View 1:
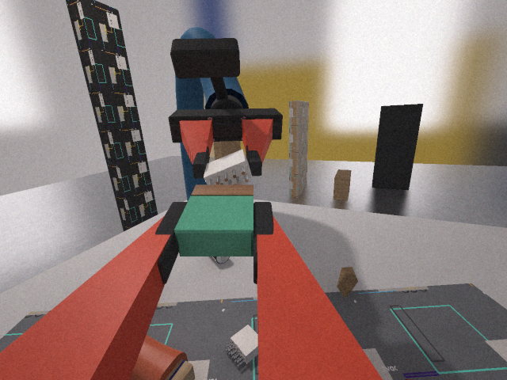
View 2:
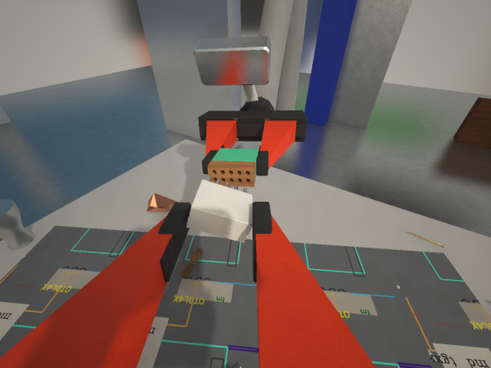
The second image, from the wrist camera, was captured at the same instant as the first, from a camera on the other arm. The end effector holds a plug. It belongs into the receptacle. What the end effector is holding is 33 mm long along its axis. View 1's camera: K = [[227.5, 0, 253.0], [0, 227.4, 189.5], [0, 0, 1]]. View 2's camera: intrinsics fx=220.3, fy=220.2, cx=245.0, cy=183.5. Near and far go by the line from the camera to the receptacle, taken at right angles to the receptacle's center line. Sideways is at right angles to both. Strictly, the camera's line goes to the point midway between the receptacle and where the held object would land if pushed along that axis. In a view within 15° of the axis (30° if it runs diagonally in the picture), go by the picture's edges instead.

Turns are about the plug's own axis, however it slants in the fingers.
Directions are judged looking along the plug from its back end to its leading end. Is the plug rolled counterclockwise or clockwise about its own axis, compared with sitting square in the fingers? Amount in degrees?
20.8 deg clockwise
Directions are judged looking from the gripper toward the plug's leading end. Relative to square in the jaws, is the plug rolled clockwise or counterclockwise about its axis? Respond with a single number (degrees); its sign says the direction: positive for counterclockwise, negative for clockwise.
-20.8
